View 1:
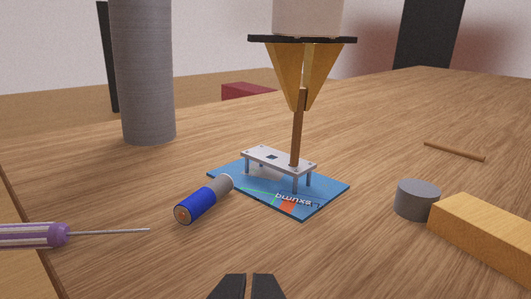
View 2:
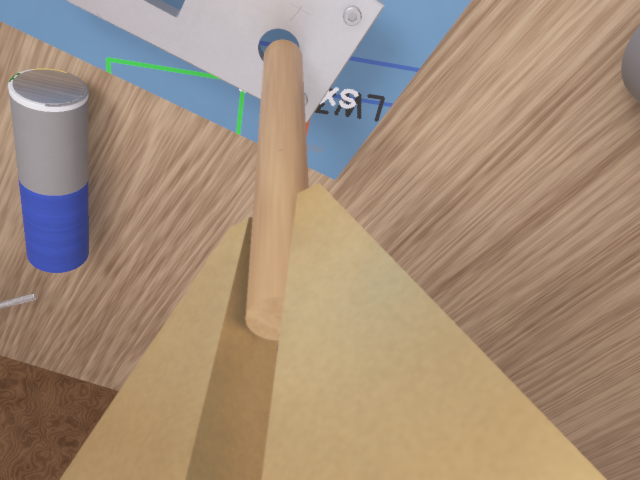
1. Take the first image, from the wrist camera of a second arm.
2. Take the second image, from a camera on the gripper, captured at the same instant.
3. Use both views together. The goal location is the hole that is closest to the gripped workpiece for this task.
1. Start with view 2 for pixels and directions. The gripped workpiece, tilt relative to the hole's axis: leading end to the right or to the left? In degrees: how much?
1 degree left

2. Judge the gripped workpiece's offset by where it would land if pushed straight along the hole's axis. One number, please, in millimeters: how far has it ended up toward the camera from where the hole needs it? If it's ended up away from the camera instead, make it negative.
-1.6 mm

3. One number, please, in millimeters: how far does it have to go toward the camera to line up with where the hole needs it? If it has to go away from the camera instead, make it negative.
+1.6 mm

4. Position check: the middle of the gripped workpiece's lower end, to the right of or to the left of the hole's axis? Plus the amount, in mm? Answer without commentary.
1.2 mm right

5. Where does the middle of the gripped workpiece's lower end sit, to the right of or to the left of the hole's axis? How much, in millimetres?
1.2 mm right
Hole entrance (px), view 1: [293, 165]
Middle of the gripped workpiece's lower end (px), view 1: [293, 164]
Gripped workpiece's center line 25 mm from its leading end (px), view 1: [295, 142]
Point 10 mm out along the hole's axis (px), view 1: [293, 156]
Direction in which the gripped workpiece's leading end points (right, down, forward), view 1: [-0.05, 0.92, 0.38]
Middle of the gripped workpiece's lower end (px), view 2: [283, 58]
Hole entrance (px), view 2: [278, 49]
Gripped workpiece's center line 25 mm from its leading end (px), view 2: [282, 110]
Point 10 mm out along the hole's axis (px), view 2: [277, 67]
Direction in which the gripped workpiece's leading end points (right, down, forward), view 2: [-0.04, -0.68, 0.73]
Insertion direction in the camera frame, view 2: [-0.03, -0.68, 0.73]
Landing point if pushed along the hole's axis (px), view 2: [283, 56]
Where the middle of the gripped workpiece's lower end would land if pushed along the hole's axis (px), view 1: [293, 165]

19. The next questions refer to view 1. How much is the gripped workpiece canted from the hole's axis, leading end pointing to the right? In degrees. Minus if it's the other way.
-1

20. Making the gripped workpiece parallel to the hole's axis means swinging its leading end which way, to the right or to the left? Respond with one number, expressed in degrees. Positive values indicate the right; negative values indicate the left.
+1
